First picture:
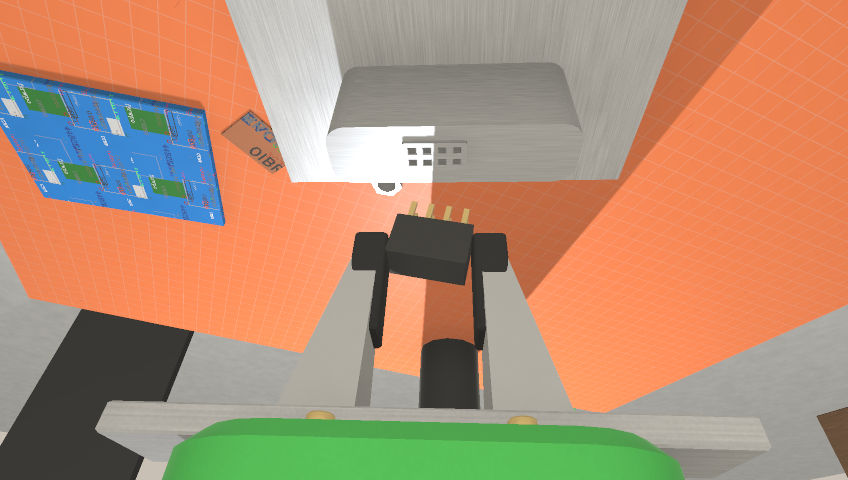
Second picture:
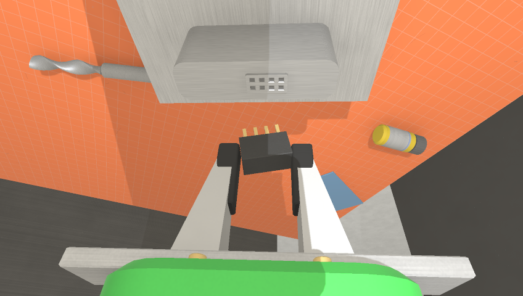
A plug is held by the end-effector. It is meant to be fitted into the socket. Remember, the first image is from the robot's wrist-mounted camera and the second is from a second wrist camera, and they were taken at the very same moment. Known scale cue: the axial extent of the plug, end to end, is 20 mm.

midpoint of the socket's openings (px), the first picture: (434, 157)
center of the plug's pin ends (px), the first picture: (440, 212)
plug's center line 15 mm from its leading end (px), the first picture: (429, 253)
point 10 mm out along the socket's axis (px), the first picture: (434, 176)
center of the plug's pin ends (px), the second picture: (260, 131)
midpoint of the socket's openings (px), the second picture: (266, 84)
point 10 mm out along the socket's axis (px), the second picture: (266, 96)
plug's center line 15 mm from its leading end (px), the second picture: (265, 155)
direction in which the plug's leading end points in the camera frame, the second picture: [-0.15, -0.74, 0.66]
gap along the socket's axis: 30.2 mm
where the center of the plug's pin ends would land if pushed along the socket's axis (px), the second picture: (262, 91)
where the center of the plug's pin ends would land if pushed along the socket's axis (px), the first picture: (441, 146)
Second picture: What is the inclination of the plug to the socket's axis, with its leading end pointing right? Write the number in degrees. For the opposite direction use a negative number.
-11
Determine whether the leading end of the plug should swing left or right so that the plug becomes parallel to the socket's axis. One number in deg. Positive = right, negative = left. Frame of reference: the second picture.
11
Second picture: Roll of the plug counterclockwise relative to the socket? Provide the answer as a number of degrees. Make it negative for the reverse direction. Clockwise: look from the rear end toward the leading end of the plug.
-1
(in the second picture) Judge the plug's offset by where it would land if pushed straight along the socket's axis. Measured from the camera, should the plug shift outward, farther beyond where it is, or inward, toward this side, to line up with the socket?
Inward
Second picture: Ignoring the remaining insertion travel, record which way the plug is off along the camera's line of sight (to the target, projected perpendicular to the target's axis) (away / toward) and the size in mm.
Away, 4.7 mm
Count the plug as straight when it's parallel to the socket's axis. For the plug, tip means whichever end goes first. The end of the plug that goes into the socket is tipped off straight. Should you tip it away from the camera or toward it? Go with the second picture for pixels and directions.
toward
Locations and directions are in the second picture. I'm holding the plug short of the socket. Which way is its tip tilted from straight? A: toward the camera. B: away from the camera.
B
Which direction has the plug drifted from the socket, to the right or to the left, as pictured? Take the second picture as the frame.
It has drifted to the left.
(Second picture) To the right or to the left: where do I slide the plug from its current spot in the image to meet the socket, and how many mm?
To the right, 2.1 mm
